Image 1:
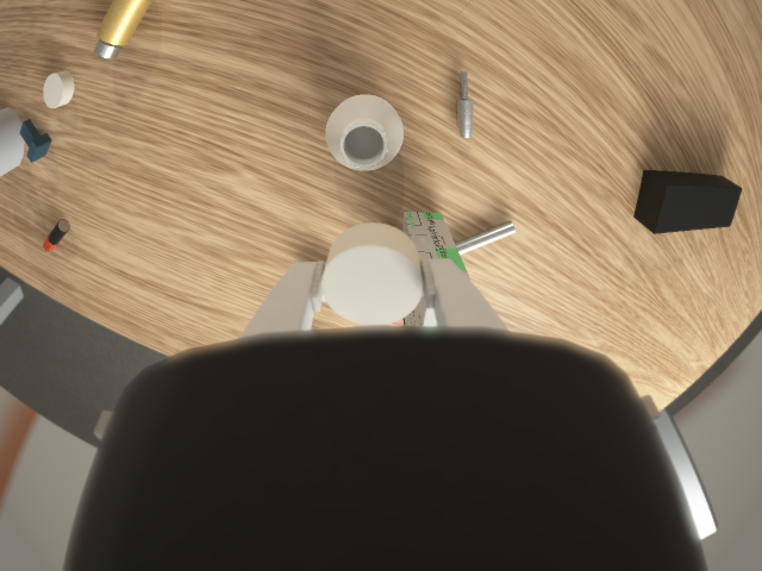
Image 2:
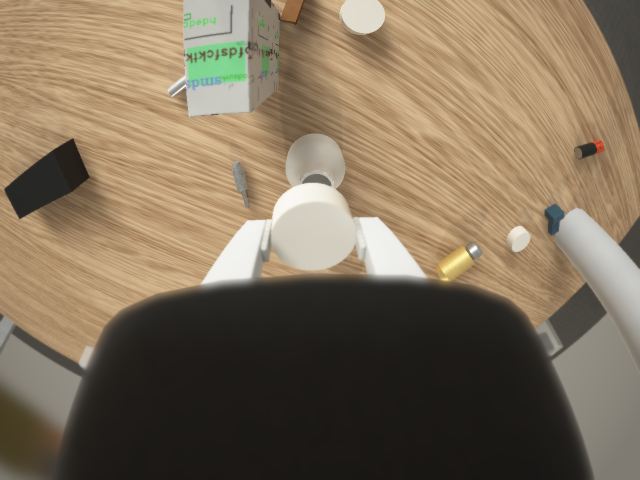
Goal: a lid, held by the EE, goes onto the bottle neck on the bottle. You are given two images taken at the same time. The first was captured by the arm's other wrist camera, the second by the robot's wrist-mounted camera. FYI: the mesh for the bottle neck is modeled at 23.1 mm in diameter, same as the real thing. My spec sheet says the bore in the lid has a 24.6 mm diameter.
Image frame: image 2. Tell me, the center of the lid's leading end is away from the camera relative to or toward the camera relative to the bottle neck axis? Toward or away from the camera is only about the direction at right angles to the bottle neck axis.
Toward
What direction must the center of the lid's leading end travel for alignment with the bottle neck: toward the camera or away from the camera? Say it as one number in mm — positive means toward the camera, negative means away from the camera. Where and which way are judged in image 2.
-22
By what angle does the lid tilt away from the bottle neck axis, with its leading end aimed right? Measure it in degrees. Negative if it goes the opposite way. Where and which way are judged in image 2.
-3
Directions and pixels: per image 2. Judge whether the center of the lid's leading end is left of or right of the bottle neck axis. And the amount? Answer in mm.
Left, 3 mm
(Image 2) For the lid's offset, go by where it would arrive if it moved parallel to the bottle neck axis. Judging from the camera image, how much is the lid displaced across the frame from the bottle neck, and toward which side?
3 mm toward the left
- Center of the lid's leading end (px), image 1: (373, 263)
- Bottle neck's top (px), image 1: (363, 145)
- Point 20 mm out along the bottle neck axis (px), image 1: (363, 156)
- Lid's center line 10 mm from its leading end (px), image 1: (372, 282)
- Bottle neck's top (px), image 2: (316, 187)
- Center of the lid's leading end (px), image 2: (311, 217)
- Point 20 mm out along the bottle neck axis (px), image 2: (317, 203)
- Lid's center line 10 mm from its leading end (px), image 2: (313, 233)
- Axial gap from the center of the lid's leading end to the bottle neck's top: 67 mm
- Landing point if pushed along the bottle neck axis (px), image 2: (310, 155)
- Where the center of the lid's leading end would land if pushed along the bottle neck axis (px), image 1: (371, 187)
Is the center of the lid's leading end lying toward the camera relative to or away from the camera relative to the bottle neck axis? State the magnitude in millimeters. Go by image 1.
Away, 21 mm
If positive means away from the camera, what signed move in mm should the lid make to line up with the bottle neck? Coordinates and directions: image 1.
-21 mm
